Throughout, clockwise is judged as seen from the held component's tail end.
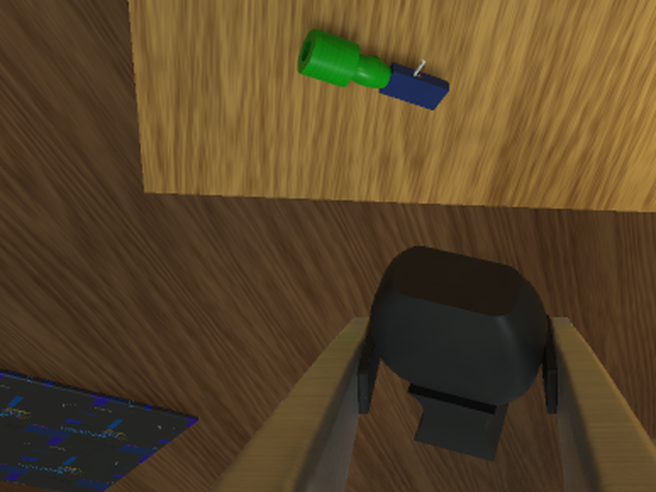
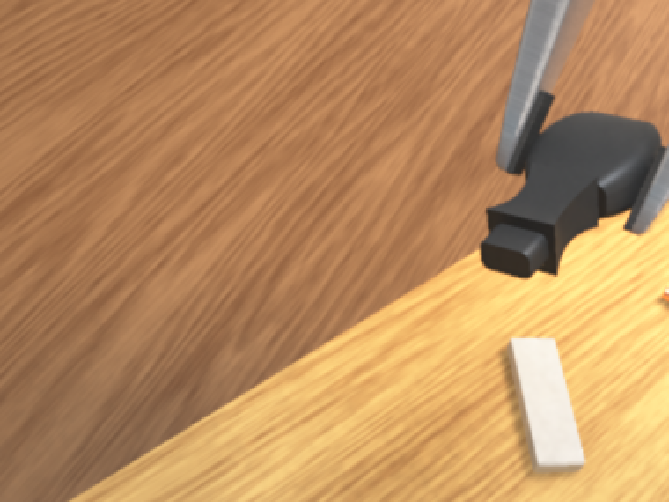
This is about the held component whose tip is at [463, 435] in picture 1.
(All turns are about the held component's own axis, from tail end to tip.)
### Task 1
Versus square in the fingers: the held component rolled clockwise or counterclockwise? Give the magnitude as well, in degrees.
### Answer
Clockwise, 15°
